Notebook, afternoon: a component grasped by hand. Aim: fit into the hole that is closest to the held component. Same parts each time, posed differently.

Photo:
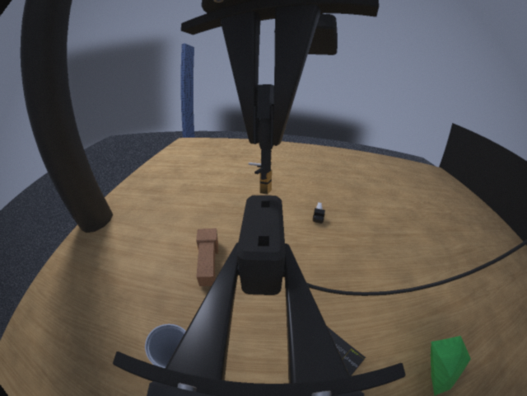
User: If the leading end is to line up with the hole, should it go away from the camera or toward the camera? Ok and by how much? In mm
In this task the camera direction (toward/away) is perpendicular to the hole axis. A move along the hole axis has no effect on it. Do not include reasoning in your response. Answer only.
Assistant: 4.2 mm toward
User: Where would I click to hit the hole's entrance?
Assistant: [265, 204]
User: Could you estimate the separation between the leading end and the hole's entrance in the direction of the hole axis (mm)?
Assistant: 4.8

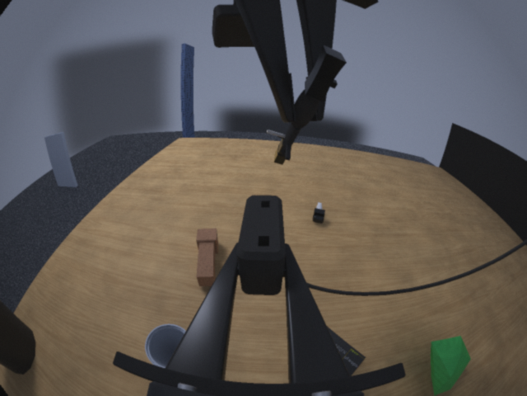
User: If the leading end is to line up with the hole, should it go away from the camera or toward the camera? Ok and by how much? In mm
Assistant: 0.2 mm toward
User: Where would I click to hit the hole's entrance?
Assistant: [265, 204]
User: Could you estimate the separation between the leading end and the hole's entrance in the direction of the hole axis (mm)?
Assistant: 24.7

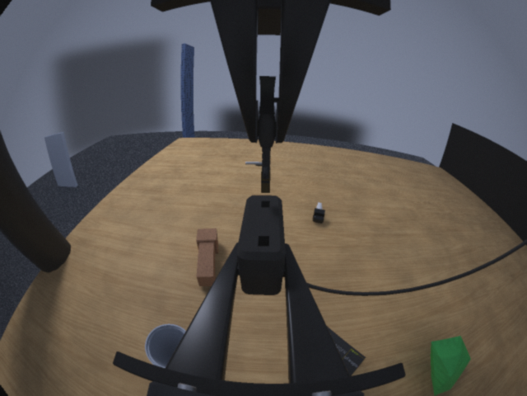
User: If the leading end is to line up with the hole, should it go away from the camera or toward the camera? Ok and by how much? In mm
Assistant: 0.0 mm
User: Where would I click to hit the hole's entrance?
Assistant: [265, 204]
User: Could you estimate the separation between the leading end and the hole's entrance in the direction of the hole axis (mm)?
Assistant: 8.2

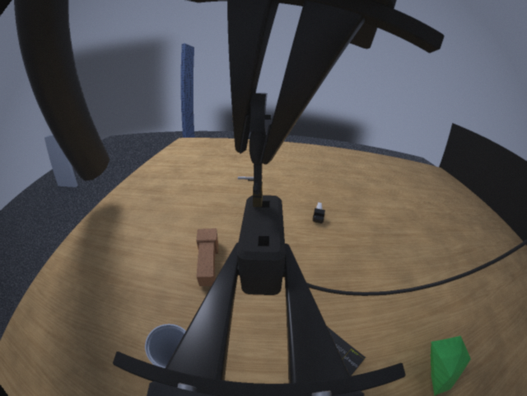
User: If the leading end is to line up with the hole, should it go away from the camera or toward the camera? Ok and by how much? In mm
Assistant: 1.7 mm away
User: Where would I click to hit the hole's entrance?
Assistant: [265, 204]
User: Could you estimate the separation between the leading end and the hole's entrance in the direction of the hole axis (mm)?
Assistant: 1.1

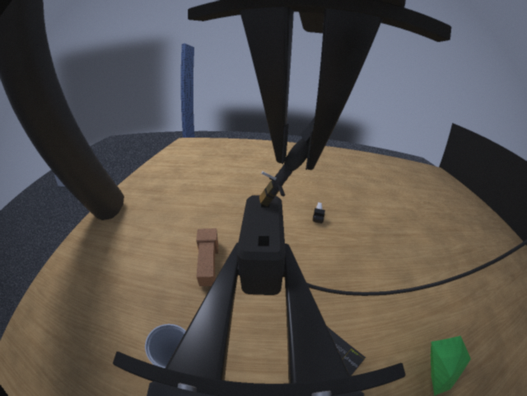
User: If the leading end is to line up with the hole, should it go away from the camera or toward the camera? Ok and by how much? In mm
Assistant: 0.0 mm
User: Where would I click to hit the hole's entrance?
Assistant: [265, 204]
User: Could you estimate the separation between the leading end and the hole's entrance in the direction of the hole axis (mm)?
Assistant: 1.4

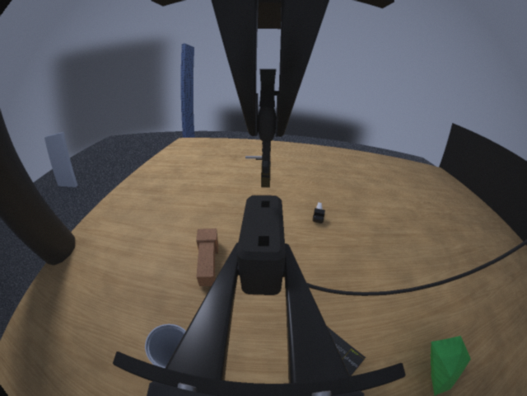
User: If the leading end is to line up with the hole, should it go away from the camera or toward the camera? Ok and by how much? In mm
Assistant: 0.1 mm away
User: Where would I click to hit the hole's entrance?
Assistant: [265, 204]
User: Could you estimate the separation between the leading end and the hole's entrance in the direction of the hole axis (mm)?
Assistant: 11.2

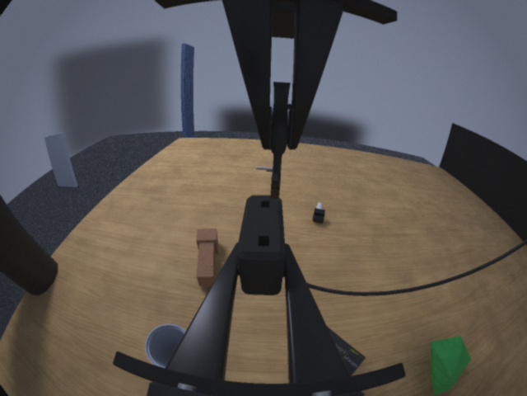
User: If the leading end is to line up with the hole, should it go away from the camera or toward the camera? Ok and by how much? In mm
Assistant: 1.1 mm away
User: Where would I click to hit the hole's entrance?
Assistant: [265, 204]
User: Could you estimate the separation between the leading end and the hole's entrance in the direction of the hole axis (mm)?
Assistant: 6.0
